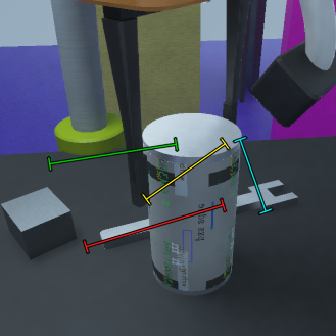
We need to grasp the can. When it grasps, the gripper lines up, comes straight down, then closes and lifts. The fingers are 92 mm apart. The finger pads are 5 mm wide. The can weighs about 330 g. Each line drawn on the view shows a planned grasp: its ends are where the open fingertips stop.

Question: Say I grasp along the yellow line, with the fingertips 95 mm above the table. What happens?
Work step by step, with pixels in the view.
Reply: Open fingertips: [146, 199] and [225, 143]
Way in: clear.
The fingers overlap it by 27 mm from their tips.
Width at the pads: 65 mm
Once gripped, the pads press on it head-on.
Weight: about 330 g
Center of mass: [192, 206], 1 mm horizontally from the middle of where it's gripped
The pads can hold that.
Answer: It's held firmly, and lifts cleanly.
